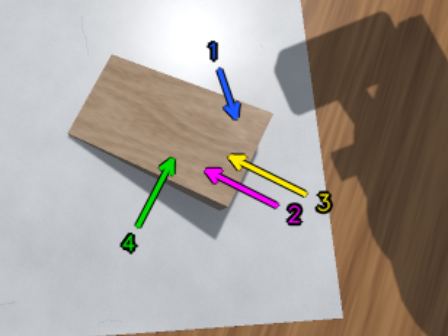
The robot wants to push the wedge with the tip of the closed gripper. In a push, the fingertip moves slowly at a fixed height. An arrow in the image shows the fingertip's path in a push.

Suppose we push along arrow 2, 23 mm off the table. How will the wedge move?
It slides, and turns clockwise by about 15° (seen from above).
